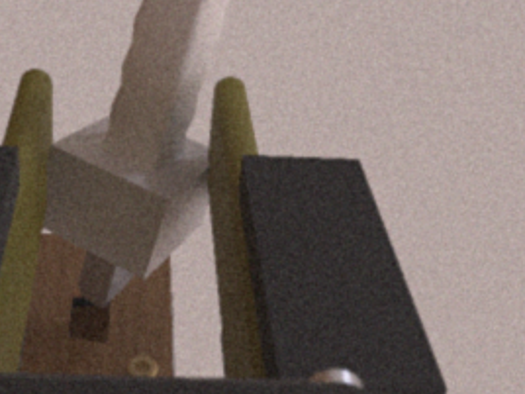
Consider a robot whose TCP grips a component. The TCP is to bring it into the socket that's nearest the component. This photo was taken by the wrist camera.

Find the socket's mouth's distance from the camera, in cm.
16.2 cm

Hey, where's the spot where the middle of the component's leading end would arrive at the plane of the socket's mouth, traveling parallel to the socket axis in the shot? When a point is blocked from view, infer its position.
(99, 318)

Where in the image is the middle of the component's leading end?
(100, 293)

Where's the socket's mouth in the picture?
(90, 317)

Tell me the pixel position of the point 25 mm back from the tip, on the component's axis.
(135, 174)

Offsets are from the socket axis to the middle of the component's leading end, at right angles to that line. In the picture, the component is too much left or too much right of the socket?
Too much right

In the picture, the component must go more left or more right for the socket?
More left

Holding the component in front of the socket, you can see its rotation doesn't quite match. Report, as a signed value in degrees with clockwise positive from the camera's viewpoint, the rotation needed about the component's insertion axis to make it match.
-28 degrees

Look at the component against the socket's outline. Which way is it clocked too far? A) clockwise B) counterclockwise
A

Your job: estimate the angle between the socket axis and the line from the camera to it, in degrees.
41

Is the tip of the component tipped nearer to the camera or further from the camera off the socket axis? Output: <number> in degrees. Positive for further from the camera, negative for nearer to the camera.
-12

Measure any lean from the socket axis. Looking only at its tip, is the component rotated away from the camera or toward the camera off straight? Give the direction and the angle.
Toward the camera, 12°

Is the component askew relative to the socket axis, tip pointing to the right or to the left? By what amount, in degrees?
11 deg left

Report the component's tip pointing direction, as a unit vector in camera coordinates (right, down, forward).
[-0.27, 0.89, 0.36]
